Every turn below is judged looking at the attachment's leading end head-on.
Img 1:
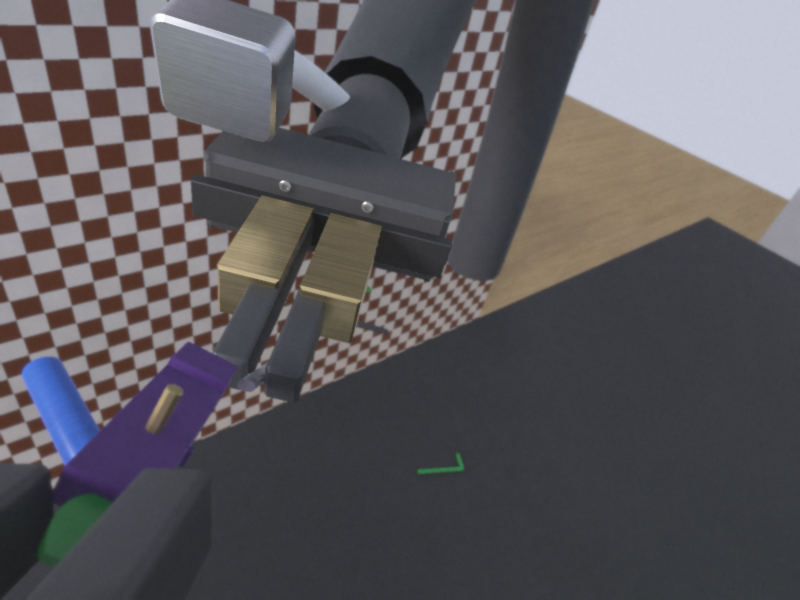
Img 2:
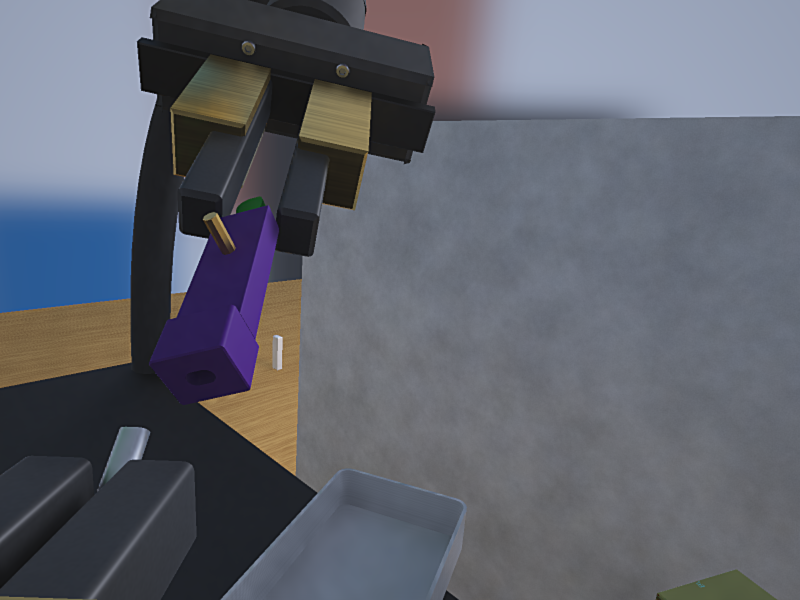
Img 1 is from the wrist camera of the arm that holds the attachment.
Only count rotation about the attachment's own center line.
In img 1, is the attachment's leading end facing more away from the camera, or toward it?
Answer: away
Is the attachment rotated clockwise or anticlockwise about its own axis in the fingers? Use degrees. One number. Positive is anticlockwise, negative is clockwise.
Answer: 28
